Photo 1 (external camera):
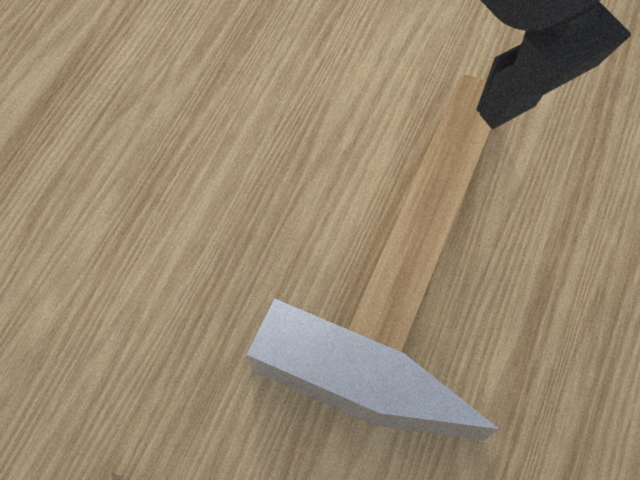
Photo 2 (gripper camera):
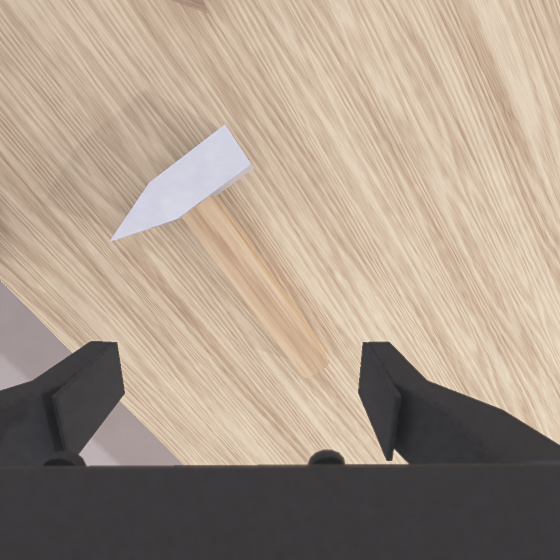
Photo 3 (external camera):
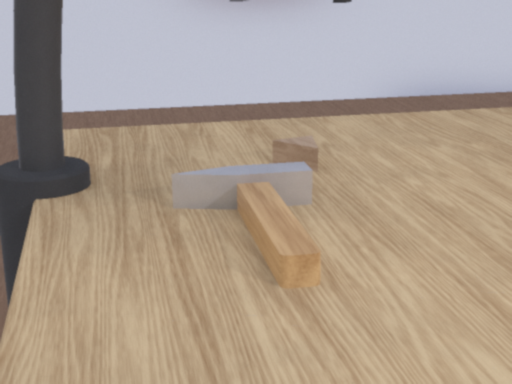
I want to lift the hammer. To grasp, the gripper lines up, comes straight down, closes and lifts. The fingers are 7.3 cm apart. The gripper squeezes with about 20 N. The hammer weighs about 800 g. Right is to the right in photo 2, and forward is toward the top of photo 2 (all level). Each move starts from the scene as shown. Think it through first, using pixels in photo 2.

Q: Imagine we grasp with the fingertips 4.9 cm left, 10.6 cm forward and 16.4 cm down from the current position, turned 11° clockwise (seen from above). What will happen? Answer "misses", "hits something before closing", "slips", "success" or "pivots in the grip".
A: Open fingertips: [144, 106] and [243, 129]
Their height above the table: 1.5 cm
Way in: clear.
The fingers overlap it by 1.6 cm from their tips.
They meet a corner or a slope.
That's too steep for friction to hold.
Answer: slips

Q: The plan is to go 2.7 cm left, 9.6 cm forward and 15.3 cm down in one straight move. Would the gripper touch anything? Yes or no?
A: Path of the gripper's tip: [241, 367] to [221, 130]
Height above the table: 18.0 cm to 2.7 cm
Nothing is in the way.
Answer: No
